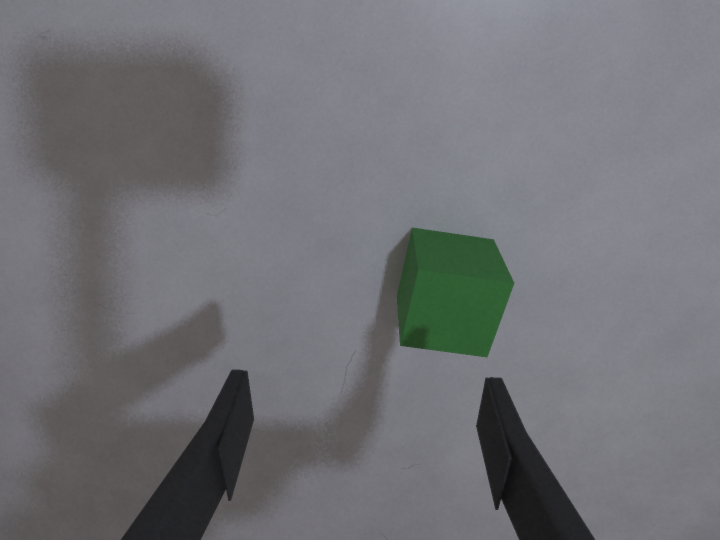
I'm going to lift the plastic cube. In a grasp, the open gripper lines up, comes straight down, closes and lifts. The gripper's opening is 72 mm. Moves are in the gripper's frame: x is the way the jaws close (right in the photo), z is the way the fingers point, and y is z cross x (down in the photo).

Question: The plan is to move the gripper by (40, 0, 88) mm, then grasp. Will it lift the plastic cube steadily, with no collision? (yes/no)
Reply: yes
